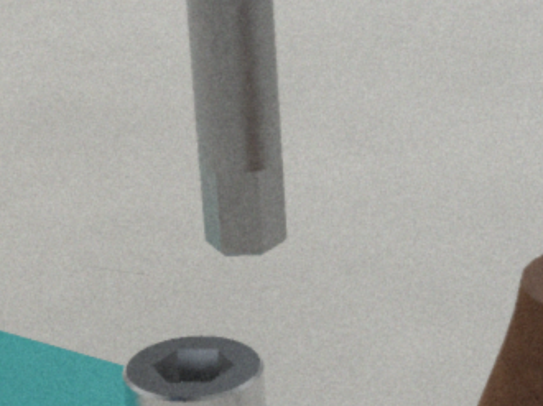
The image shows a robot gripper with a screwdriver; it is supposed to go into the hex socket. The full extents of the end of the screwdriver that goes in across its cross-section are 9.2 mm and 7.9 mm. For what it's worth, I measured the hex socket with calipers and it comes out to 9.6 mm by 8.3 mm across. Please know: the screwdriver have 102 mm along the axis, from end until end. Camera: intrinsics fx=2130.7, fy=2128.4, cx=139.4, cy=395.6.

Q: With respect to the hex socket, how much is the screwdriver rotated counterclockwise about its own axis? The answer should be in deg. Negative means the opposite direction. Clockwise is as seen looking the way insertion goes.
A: 0
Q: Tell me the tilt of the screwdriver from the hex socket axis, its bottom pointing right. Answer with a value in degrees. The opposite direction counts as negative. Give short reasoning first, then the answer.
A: Bottom at [246, 243]
20 mm back along its center line: [234, 70]
If it were straight, that would be at [235, 72]
The difference has a component of 1.3 px left
At about 9.38 px/mm, that's 1.3 / 9.38 = 0.1 mm
Its top leans asin(0.1 / 20) = 0° that way
Answer: 0
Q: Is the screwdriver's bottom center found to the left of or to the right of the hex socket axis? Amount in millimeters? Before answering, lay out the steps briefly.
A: Bottom at [246, 243], hex socket at [193, 365]
Gap along the axis ≈ 15.0 mm
Pushed straight in, it lands at [253, 363]
Its miss has a component of 60.5 px right
Scale that way ≈ 8.75 px/mm
Offset = 60.5 / 8.75 = 6.9 mm
Answer: 6.9 mm right
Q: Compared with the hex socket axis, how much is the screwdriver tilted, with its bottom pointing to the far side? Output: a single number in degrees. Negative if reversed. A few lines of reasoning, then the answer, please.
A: Bottom at [246, 243]
20 mm back along its center line: [234, 70]
If it were straight, that would be at [235, 72]
The difference has a component of 1.8 px to the far side
At about 3.11 px/mm, that's 1.8 / 3.11 = 0.6 mm
Its top leans asin(0.6 / 20) = 2° that way, so its bottom points to the near side
Answer: -2
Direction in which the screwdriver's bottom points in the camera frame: [0.09, 0.89, 0.44]
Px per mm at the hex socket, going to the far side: 4.0
